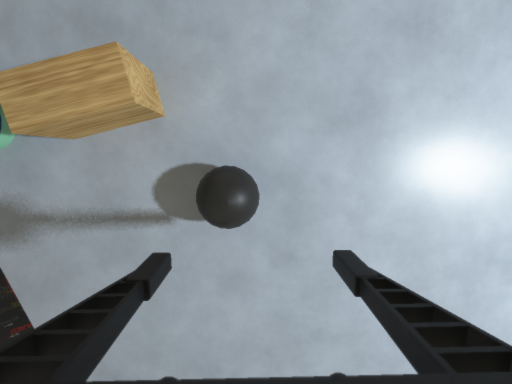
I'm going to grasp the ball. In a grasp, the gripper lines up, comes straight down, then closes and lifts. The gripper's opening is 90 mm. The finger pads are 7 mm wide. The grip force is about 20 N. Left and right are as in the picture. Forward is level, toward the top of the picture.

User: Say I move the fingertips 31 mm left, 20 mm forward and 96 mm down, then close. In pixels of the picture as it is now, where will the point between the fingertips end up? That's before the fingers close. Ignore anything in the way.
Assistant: [217, 196]

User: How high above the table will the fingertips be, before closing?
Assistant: 17 mm

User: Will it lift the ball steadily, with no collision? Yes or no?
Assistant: Yes

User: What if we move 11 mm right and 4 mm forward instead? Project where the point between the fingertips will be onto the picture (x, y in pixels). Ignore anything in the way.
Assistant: [271, 253]

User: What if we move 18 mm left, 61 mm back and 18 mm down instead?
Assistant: [225, 337]

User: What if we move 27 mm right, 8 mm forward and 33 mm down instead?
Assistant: [292, 228]

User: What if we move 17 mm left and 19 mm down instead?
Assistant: [225, 248]
